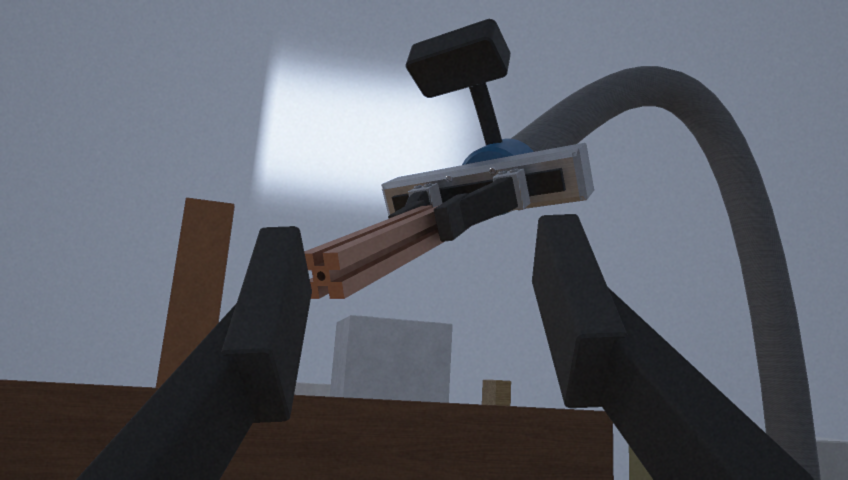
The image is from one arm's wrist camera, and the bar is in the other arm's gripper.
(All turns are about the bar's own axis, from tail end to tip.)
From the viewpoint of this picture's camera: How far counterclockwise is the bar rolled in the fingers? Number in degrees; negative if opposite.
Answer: -5

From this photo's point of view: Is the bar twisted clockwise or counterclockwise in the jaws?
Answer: clockwise

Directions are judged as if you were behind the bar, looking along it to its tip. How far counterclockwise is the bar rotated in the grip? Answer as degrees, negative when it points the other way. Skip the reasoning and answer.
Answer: 5

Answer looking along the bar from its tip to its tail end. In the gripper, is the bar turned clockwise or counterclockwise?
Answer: clockwise
